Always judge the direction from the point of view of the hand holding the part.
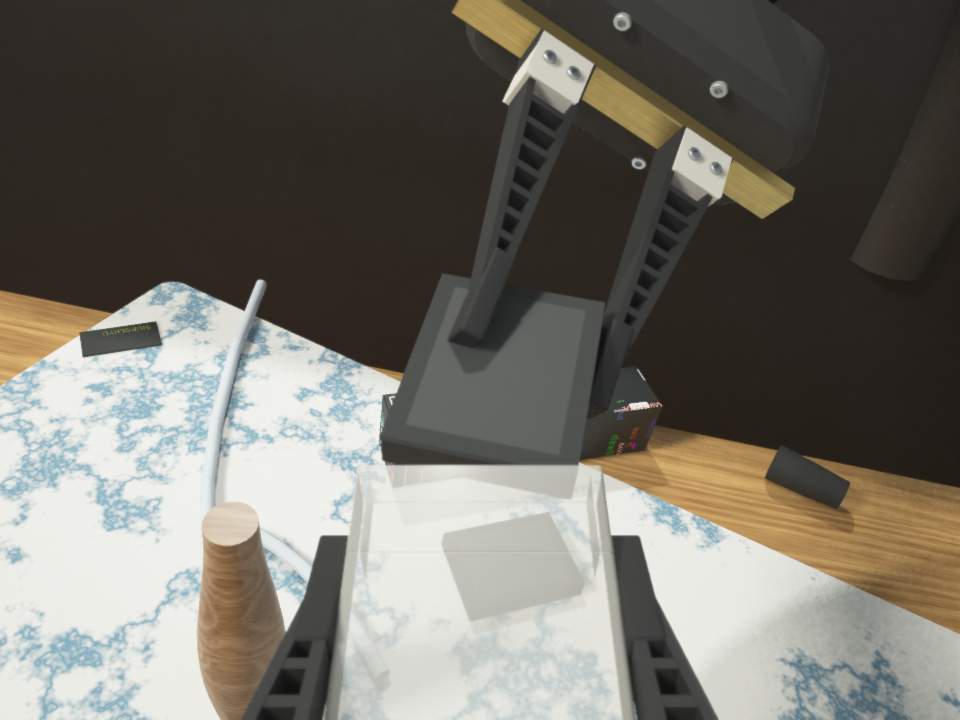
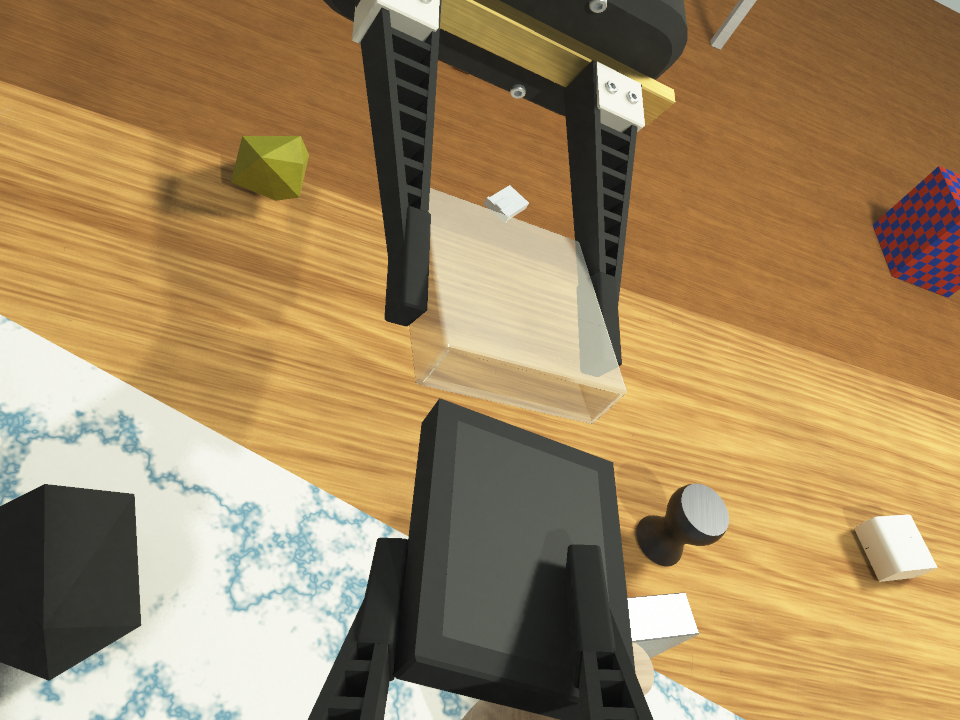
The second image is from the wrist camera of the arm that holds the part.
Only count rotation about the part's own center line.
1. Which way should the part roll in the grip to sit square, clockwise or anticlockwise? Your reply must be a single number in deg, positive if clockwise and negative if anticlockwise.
-26.8

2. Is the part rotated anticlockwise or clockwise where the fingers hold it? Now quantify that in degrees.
Clockwise, 26.8 degrees
